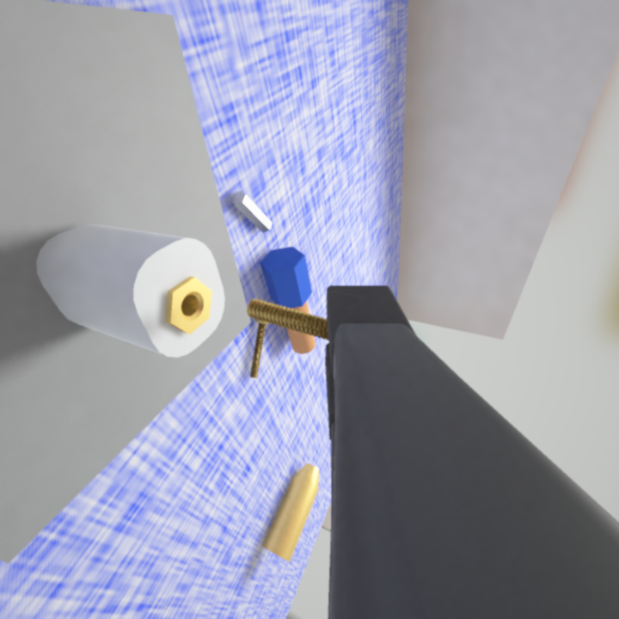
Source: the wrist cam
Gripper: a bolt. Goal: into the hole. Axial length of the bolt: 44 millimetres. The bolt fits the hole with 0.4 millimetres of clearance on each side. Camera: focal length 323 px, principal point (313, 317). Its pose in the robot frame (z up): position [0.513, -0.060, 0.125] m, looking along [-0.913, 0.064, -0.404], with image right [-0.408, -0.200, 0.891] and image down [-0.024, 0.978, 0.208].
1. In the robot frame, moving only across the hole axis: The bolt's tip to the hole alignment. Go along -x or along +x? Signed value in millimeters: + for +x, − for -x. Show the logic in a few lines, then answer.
Move toward the bottom of the picture ≈ 3.8 mm, along [0.11, 0.99, 0.00]
Move to the far side ≈ -6.4 mm, along [-0.99, 0.11, 0.00]
x: 3.8 × 0.11 + -6.4 × -0.99 = 6.8 mm
Answer: 6.8
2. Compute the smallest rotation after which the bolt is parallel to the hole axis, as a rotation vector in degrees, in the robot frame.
[2, 1, 0]
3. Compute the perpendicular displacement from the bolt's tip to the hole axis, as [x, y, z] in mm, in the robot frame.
[6.8, 3.1, 0.0]
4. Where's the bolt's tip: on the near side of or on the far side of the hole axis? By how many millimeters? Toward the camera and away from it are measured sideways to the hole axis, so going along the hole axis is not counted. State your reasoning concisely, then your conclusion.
Tip at (252, 307), hole at (192, 306)
Gap along the axis ≈ 16.4 mm
Pushed straight in, it lands at (210, 297)
Its miss has a component of 14.9 px to the far side
Scale that way ≈ 2.32 px/mm
Offset = 14.9 / 2.32 = 6.4 mm
Answer: Far side, 6.4 mm
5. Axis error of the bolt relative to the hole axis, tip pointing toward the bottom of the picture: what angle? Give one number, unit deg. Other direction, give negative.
-2
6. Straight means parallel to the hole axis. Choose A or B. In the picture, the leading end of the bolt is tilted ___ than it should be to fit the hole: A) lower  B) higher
B
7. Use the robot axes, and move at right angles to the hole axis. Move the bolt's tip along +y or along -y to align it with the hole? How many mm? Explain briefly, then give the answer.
Move toward the bottom of the picture ≈ 3.8 mm, along [0.11, 0.99, 0.00]
Move to the far side ≈ -6.4 mm, along [-0.99, 0.11, 0.00]
y: 3.8 × 0.99 + -6.4 × 0.11 = 3.1 mm
Answer: +y, 3.1 mm
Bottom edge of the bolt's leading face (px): (249, 317)
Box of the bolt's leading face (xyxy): [246, 298, 257, 317]
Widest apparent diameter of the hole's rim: 23 px
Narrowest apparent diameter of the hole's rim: 17 px
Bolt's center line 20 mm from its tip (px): (311, 324)
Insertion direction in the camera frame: [-0.89, -0.21, 0.40]
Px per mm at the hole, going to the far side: 2.5
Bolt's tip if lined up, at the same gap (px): (236, 317)
